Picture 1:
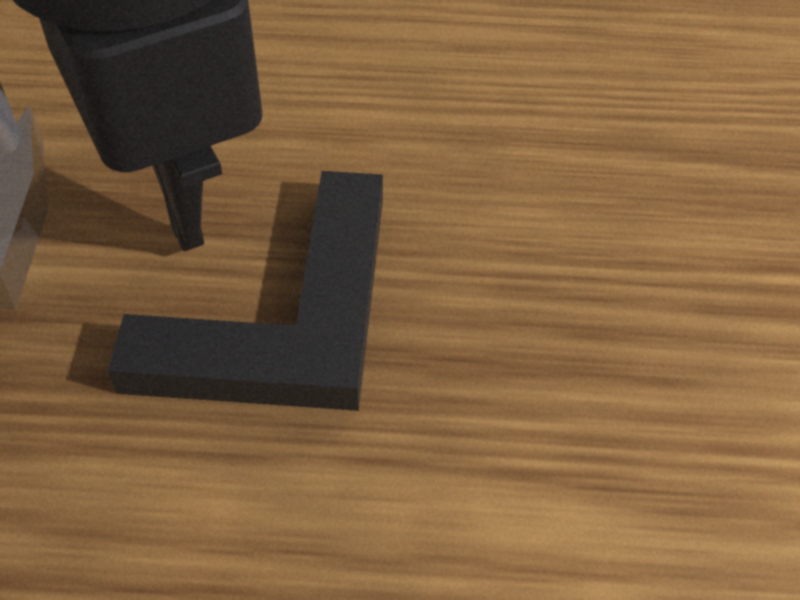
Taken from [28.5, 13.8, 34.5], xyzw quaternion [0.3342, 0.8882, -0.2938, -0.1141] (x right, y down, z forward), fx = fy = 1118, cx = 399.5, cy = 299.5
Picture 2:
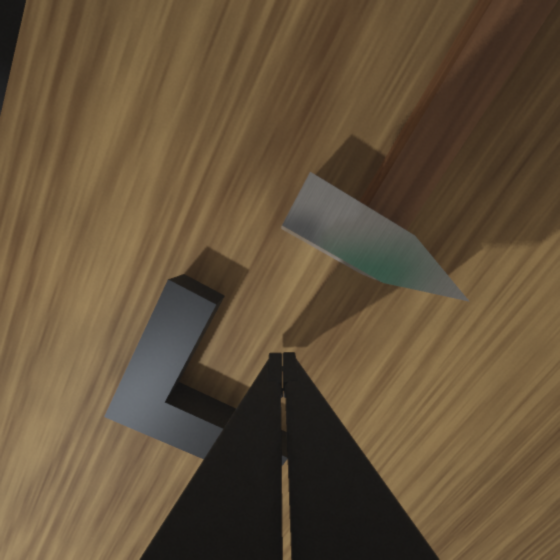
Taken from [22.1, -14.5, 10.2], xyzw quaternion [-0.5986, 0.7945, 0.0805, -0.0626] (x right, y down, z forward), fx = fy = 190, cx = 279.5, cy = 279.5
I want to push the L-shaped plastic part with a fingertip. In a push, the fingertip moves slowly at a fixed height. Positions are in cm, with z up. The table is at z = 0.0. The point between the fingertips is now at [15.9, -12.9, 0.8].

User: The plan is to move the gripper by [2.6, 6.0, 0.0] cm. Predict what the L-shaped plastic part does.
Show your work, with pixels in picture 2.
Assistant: The push goes from [282, 359] to [162, 345].
In picture 2, it goes mostly left.
The center of mass is at [193, 393].
The push's line passes above the center of mass.
Pushing left, above the center of mass, turns it counterclockwise.
Answer: It slides, and turns counterclockwise by about 25° (seen from above).
